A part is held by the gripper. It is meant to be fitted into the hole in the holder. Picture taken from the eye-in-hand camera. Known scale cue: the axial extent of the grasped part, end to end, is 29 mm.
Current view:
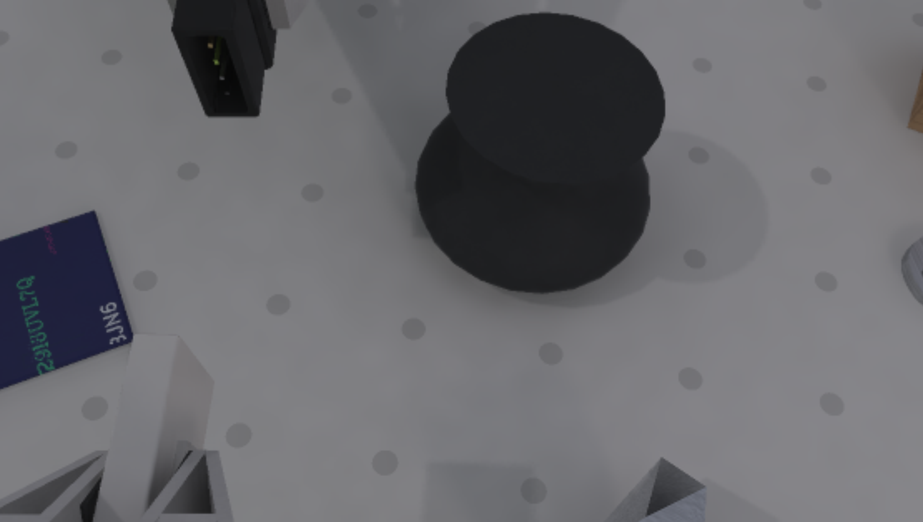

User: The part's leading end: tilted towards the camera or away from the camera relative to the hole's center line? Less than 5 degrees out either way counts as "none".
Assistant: none
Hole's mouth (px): [218, 76]
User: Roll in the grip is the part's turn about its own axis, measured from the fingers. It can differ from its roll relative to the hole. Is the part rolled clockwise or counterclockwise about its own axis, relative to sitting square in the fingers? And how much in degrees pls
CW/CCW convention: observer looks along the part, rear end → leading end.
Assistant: 0 degrees
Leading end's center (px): [177, 358]
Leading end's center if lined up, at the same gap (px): [176, 359]
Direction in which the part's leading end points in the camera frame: [0.04, -0.90, 0.42]
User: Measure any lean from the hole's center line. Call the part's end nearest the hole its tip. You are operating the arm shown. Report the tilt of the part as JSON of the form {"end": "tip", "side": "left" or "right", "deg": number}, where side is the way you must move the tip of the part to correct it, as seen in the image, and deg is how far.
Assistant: {"end": "tip", "side": "left", "deg": 2}
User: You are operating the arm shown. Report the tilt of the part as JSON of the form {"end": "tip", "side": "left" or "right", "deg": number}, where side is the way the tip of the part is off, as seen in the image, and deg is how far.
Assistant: {"end": "tip", "side": "right", "deg": 2}
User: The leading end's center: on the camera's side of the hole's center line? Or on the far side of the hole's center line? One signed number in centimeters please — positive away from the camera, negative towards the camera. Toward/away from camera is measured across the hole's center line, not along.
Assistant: -0.07
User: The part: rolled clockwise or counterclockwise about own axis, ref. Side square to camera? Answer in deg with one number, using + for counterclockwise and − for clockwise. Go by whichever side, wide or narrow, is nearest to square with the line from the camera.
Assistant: 20
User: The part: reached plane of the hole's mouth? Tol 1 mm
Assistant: No
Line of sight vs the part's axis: 71 degrees
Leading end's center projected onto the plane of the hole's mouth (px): [219, 74]
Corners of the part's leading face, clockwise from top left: [132, 332], [180, 333], [215, 381], [174, 379]
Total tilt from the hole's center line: 3 degrees
